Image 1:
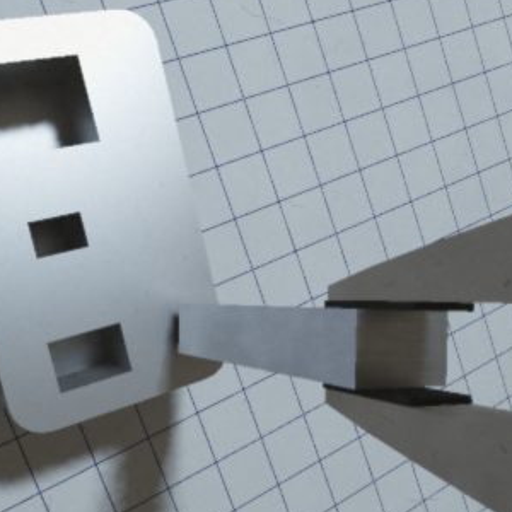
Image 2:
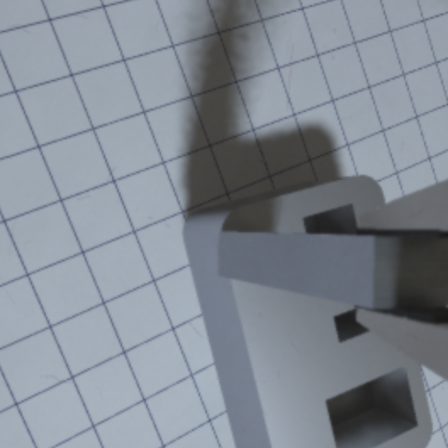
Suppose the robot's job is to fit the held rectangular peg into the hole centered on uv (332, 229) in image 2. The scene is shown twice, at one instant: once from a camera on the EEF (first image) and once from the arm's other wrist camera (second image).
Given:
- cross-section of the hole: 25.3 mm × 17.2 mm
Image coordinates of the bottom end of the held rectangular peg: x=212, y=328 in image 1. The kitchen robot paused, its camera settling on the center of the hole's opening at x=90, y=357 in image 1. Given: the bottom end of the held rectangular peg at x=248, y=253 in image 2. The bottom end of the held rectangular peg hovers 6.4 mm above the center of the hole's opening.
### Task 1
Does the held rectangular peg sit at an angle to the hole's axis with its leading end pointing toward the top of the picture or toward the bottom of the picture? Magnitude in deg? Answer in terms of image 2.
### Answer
0°
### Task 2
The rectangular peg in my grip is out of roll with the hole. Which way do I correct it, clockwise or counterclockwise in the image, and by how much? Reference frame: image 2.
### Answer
Counterclockwise, by 16°.
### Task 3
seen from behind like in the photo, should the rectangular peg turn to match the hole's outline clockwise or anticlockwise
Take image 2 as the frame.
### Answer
anticlockwise
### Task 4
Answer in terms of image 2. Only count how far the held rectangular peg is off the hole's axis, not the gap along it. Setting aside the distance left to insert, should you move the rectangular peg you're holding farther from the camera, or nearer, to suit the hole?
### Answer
Farther
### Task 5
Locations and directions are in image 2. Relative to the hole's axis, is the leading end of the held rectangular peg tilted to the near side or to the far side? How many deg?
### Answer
0°
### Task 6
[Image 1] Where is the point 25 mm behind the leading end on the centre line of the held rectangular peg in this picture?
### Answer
x=244, y=331
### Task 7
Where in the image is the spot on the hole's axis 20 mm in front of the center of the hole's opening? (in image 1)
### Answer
x=106, y=362
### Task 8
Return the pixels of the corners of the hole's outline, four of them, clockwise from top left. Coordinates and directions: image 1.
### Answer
x=46, y=343, x=119, y=322, x=132, y=370, x=60, y=393
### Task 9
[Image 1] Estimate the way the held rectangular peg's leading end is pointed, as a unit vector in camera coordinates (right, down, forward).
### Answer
[-0.42, -0.01, 0.91]
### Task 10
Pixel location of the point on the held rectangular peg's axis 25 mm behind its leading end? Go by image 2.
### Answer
x=276, y=257
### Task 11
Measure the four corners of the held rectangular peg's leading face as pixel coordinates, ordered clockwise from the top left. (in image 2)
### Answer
x=218, y=231, x=277, y=232, x=276, y=275, x=217, y=275
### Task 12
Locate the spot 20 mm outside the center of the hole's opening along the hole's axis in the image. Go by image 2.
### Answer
x=358, y=230
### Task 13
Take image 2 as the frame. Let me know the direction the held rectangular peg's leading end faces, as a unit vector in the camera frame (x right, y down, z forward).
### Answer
[-0.42, -0.01, 0.91]
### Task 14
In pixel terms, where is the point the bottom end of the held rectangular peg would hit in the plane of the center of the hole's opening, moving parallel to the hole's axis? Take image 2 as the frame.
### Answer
x=242, y=253
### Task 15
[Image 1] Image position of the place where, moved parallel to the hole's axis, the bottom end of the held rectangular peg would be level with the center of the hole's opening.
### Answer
x=205, y=327
